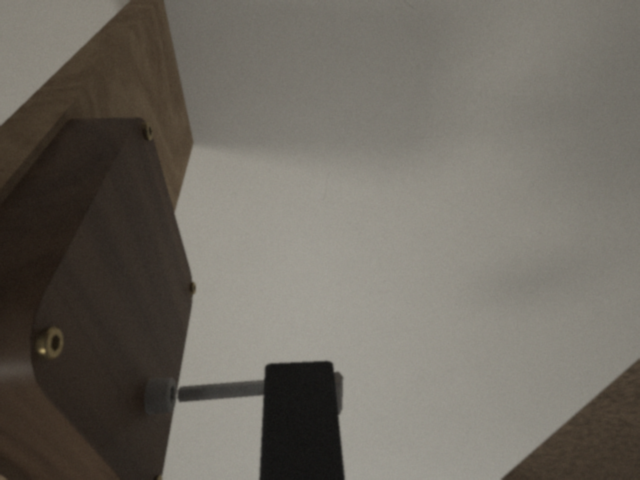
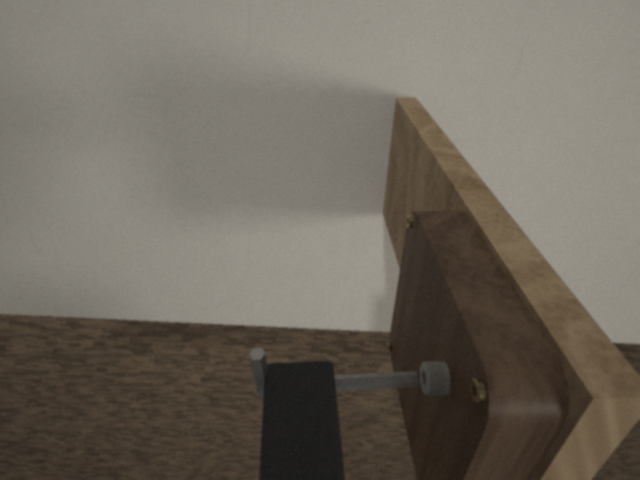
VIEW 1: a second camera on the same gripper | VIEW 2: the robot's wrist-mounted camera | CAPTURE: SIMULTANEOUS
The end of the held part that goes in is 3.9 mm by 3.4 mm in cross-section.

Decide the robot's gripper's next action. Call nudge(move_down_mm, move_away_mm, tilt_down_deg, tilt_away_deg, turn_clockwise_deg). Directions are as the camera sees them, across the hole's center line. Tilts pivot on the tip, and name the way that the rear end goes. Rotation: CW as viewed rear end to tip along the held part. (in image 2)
nudge(-0.1, 0.0, -2, -1, -4)
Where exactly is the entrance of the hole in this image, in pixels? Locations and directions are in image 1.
(172, 394)
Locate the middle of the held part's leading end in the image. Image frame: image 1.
(179, 394)
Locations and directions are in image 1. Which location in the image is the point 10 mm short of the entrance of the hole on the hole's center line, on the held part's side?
(211, 391)
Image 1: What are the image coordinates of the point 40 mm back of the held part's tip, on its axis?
(332, 381)
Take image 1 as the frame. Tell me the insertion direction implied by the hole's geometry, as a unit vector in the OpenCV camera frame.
[-1.00, 0.05, -0.08]
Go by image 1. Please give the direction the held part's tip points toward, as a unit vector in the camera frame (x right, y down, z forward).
[-1.00, 0.06, -0.05]
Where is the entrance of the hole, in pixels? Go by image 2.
(423, 378)
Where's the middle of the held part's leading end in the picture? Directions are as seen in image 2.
(417, 378)
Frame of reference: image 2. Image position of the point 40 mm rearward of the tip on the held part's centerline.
(267, 386)
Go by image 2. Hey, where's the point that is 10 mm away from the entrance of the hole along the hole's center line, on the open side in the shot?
(386, 379)
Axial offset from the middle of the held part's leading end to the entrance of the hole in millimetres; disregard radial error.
1.6 mm
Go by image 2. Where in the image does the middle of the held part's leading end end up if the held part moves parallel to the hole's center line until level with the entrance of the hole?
(423, 378)
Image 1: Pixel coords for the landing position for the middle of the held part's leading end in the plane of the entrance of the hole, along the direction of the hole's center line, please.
(172, 394)
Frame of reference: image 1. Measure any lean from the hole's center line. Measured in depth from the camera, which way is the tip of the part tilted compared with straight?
Away from the camera
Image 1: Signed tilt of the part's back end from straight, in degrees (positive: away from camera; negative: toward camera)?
-2°
